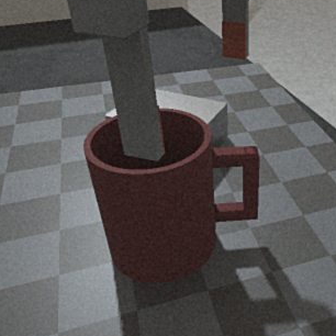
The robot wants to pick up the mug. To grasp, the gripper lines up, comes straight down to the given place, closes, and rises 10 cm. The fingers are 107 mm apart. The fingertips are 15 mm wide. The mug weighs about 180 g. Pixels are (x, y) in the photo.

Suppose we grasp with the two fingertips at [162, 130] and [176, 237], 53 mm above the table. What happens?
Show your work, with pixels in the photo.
Way in: clear.
The fingers overlap it by 29 mm from their tips.
Width at the pads: 68 mm
Once gripped, the pads press on it head-on.
Weight: about 180 g
Center of mass: [168, 200], 2 mm horizontally from the middle of where it's gripped
The pads can hold that.
Answer: It's held firmly, and lifts cleanly.
